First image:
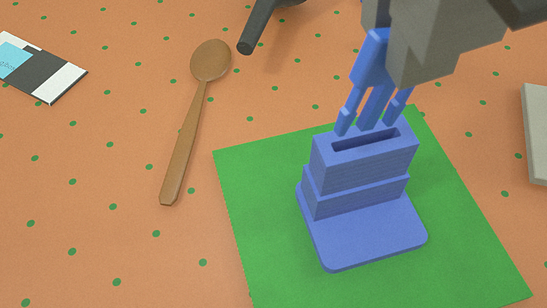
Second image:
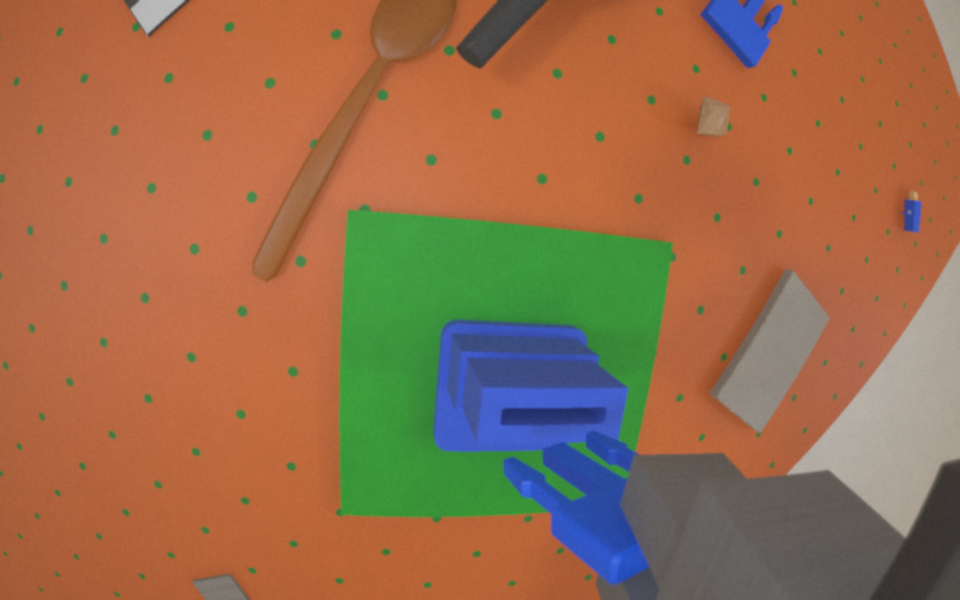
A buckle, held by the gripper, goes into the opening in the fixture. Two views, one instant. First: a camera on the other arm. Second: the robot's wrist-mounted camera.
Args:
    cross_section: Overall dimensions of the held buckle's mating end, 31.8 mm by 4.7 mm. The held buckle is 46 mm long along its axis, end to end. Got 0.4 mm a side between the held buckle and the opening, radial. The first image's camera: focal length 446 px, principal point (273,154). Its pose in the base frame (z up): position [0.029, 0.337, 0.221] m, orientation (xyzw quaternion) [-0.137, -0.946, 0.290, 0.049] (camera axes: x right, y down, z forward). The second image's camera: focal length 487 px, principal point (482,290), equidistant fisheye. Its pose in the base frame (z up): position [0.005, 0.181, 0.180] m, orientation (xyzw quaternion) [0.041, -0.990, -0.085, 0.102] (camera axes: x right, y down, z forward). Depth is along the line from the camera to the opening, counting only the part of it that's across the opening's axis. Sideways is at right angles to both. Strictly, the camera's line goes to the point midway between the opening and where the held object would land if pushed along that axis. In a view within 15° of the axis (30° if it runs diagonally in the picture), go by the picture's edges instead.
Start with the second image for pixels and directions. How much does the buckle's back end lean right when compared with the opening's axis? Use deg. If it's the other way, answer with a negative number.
14.2
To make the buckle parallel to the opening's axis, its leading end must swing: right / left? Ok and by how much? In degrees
14.2° right
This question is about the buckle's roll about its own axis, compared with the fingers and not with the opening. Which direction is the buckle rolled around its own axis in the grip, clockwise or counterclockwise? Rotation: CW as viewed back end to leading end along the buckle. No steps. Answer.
counterclockwise
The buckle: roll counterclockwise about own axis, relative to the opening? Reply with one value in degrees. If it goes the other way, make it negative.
8.5
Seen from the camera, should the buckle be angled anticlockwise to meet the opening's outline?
No
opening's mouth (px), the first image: (366,139)
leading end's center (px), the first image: (363,127)
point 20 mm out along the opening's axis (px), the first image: (375,110)
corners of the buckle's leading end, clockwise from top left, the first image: (332,129), (386,118), (392,126), (338,137)
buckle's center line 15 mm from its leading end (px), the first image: (377,100)
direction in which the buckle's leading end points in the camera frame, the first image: [-0.23, 0.67, 0.71]
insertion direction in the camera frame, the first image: [-0.01, 0.56, 0.83]
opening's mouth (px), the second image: (555,416)
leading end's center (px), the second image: (551,452)
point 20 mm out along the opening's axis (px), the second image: (581,448)
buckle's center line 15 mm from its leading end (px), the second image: (587,475)
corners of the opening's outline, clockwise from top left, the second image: (502,408), (607,406), (604,423), (499,425)
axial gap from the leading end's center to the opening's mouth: 0.015 m
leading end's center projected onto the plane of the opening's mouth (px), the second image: (535,427)
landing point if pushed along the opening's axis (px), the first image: (357,148)
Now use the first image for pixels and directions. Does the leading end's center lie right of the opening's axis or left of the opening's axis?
left
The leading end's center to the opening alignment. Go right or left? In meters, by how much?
0.003 m right
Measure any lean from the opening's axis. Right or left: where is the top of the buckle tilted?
right
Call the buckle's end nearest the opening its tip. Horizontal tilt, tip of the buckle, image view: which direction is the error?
Left
